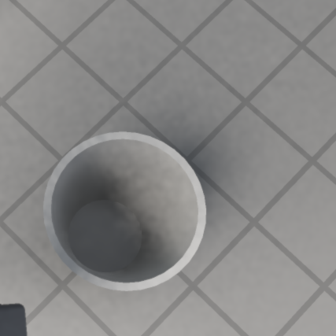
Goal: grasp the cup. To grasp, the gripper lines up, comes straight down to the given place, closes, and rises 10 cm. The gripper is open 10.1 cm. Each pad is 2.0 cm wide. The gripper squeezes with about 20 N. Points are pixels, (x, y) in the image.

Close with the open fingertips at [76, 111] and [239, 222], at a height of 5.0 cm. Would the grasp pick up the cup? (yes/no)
no
